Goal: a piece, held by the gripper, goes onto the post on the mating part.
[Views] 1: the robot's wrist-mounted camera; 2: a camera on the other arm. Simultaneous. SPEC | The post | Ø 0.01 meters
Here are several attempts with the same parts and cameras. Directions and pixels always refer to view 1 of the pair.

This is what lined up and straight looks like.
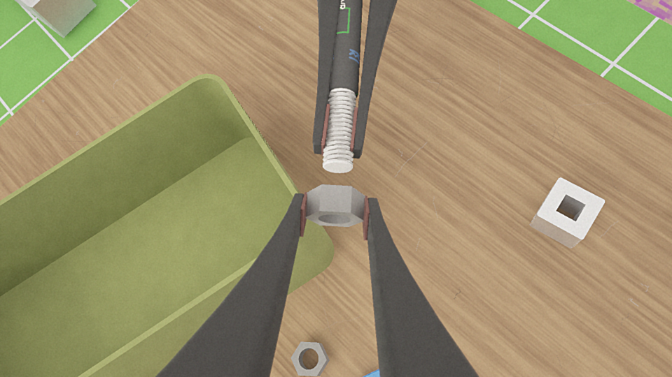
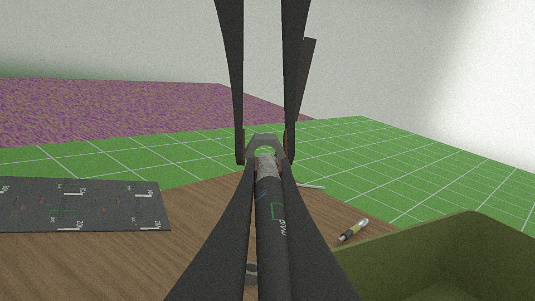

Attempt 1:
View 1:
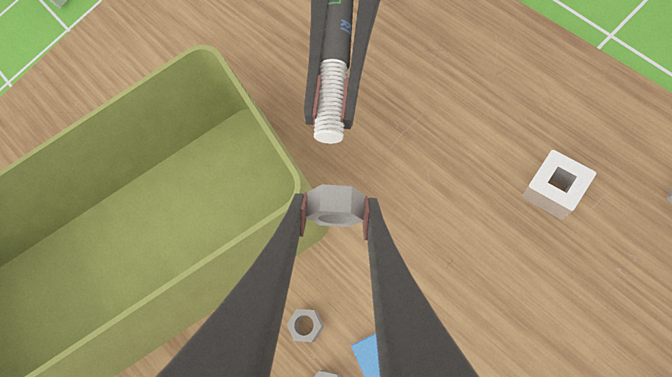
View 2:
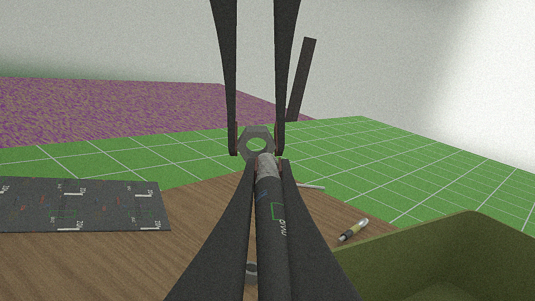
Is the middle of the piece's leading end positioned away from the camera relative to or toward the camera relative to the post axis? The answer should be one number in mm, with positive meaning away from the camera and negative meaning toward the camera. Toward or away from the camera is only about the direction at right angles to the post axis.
-0.6
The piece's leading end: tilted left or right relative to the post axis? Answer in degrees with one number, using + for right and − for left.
0
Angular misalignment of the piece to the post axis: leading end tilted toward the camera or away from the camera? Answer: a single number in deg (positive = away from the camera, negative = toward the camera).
3
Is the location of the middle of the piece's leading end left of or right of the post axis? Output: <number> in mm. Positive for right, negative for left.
3.6
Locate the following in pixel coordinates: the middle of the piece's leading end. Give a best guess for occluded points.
(336, 193)
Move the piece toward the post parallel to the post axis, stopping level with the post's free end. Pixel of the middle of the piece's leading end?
(339, 138)
